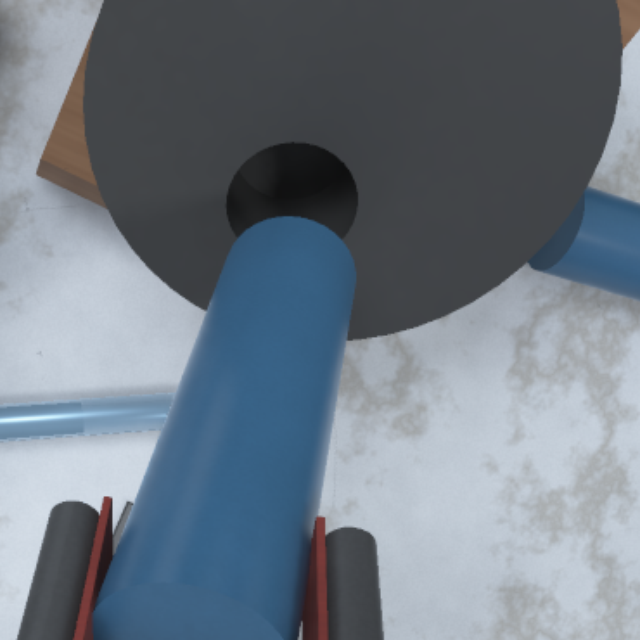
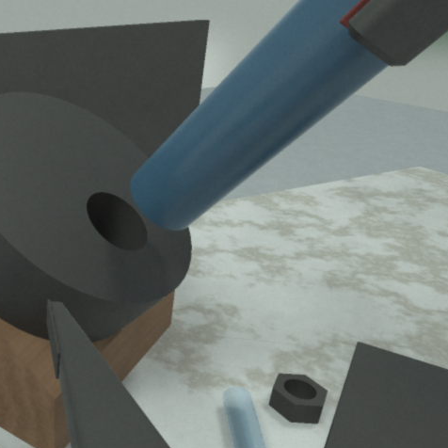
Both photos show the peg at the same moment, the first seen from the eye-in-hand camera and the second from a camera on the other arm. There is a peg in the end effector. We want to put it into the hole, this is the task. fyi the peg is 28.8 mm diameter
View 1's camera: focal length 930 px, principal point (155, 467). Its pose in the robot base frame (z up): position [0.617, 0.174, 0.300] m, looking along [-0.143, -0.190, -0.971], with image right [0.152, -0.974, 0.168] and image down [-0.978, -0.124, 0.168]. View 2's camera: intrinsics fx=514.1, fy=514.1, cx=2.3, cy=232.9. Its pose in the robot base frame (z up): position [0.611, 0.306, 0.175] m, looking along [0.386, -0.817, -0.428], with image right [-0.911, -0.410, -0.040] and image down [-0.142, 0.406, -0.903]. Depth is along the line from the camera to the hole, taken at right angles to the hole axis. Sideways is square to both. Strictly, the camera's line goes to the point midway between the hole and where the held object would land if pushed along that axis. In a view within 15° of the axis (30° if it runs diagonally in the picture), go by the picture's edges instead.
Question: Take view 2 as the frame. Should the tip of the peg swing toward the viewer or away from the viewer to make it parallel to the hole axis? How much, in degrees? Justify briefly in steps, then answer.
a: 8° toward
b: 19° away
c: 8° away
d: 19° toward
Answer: If it were straight, the peg would be seen about 60° from end-on
It's seen about 52° from end-on
Its back end leans 60 - 52 = 8° toward the viewer, so its tip points away from the viewer
=> a
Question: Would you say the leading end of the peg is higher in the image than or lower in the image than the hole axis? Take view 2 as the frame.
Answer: lower
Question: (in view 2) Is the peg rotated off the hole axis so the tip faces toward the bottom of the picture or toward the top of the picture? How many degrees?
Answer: 0°
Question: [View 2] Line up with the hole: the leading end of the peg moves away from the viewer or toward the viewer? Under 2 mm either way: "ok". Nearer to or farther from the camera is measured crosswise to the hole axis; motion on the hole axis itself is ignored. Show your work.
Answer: View 2: tip at (162, 198), hole at (117, 220)
View 1: tip at (289, 277), hole at (291, 205)
Let g be the gap along the axis, d the offset away from view 2's camera, and s the offset downward in view 2
s ≈ 6.2 mm
In view 2 it looks 18.0 mm out along the axis: 0.82 g + 0.57 d - 0.01 s = 18.0
In view 1 it looks -0.3 mm across the axis (right is positive): 0.9 d - 0.43 s = -0.3
Solving: g = 20.2 mm, d = 2.6 mm
=> toward
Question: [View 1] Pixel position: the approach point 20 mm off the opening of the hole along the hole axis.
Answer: (290, 250)
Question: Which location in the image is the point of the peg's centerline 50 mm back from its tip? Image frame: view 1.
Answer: (252, 413)
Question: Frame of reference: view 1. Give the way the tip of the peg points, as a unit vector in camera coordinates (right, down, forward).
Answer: [0.24, -0.64, 0.73]
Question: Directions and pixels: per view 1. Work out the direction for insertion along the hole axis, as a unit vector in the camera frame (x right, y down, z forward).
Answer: [0.11, -0.69, 0.72]
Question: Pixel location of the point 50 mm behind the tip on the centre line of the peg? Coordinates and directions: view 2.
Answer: (258, 109)
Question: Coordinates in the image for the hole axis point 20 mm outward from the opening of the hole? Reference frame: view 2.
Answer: (147, 190)
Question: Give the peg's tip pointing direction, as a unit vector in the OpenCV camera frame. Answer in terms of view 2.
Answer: [-0.36, 0.50, 0.79]
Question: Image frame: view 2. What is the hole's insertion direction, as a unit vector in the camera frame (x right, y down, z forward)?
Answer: [-0.43, 0.57, 0.70]
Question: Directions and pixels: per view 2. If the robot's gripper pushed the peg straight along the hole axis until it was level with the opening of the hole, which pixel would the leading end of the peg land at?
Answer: (130, 228)
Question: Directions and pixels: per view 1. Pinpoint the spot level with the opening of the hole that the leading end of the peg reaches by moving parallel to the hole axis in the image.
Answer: (289, 231)
